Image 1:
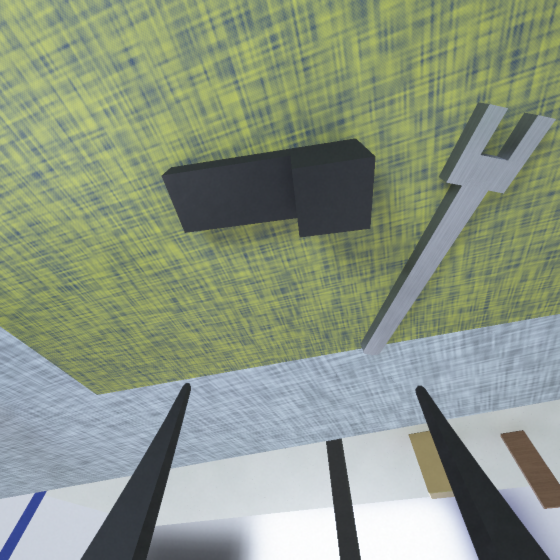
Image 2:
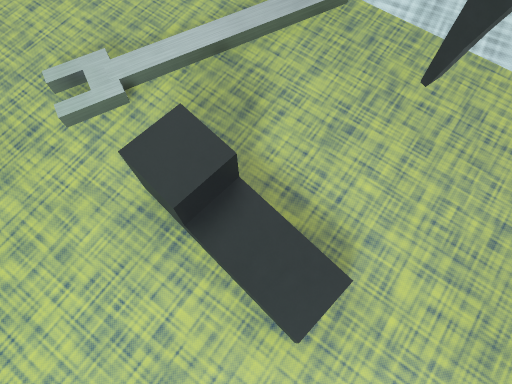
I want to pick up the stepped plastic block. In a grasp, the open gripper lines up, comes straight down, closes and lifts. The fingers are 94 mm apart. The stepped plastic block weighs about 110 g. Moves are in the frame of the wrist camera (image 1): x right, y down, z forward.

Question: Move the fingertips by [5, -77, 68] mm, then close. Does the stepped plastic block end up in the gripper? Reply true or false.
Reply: false

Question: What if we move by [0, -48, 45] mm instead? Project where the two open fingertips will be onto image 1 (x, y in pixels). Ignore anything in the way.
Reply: [216, 272] and [377, 274]

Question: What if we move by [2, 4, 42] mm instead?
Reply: [219, 363] and [382, 365]
